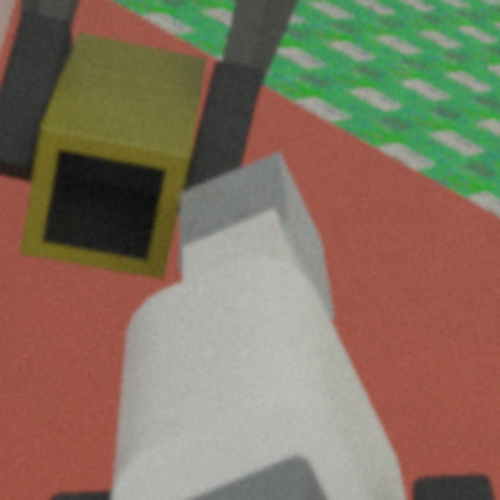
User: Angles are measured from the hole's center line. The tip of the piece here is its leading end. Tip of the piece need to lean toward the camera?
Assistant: Yes

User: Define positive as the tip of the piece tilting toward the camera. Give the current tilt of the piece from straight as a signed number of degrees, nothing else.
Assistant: -4

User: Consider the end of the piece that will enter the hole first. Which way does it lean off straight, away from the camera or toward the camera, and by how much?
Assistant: Away from the camera, 4°

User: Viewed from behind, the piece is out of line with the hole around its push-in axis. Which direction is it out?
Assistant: Counterclockwise

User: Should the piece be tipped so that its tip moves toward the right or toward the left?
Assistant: Its tip should move toward the right.

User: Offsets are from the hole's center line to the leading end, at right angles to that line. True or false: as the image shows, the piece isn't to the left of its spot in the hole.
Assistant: True
